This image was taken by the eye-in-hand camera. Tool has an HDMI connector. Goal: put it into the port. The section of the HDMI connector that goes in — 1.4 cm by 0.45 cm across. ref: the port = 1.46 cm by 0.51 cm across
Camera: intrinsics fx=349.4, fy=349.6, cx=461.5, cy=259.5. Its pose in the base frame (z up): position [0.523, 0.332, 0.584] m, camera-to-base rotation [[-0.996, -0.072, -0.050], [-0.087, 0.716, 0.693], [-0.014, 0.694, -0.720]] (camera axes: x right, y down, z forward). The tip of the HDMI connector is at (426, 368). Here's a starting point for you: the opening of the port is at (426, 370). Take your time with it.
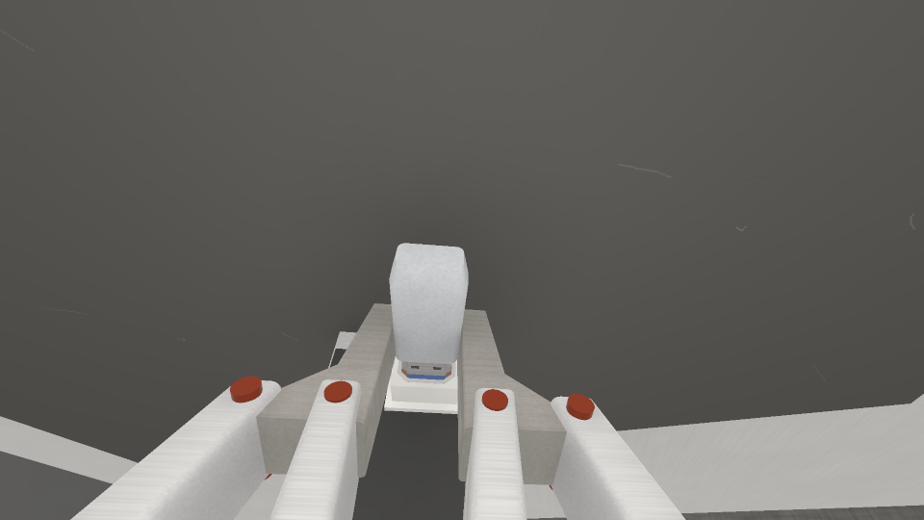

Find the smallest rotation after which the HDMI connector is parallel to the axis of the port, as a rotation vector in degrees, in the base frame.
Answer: [0, 0, 0]
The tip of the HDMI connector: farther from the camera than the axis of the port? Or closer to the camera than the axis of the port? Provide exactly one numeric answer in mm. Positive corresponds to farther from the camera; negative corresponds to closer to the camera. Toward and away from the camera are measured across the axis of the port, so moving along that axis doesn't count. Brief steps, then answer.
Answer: Tip at (426, 368), port at (426, 370)
Gap along the axis ≈ 1.3 mm
Pushed straight in, it lands at (426, 370)
Its miss has a component of 0.7 px farther from the camera
Scale that way ≈ 3.16 px/mm
Offset = 0.7 / 3.16 = 0.2 mm
Answer: 0.2
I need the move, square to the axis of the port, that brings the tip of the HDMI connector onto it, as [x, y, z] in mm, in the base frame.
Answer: [0.0, 0.0, 0.2]
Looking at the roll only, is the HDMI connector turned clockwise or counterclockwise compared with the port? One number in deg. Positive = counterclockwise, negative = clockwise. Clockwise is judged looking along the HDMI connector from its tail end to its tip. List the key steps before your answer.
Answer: Across its tip, its midline runs from (402, 366) to (450, 369)
Matched to the port, that would run from (402, 366) to (450, 369)
So it's rolled about 0°
Answer: 0
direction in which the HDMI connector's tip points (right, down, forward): [-0.09, 0.72, 0.69]
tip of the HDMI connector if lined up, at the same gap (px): (426, 368)
